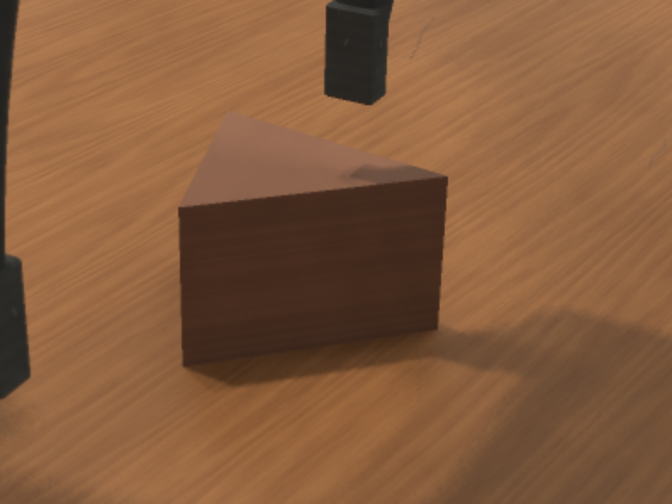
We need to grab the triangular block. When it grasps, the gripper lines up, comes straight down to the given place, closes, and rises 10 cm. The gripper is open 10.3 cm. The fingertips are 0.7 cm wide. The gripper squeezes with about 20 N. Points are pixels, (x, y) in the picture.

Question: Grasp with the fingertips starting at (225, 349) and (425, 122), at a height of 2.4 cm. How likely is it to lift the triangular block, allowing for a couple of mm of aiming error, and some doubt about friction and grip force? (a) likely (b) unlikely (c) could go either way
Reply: c
